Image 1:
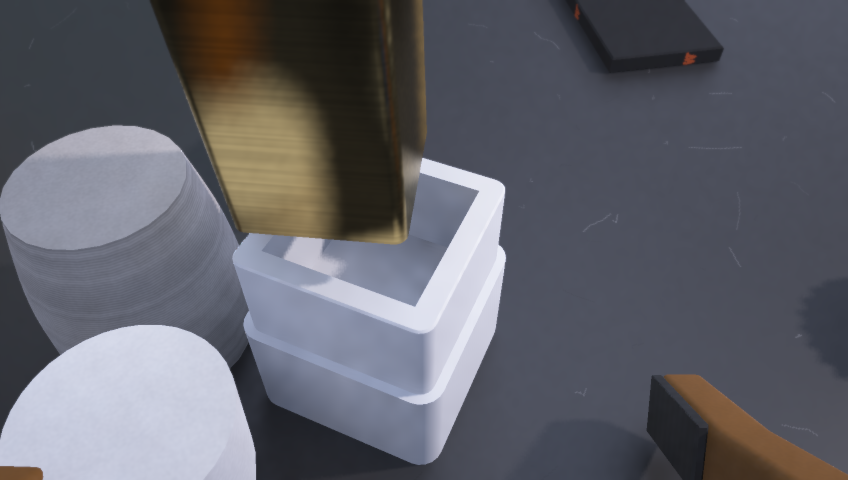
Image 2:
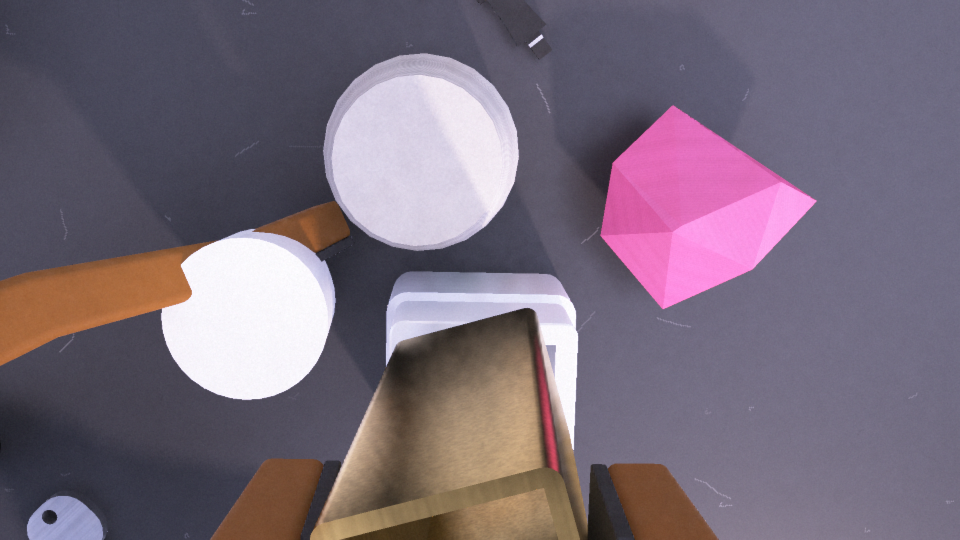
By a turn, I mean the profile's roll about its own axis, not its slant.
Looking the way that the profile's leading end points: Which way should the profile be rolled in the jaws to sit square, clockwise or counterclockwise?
Clockwise
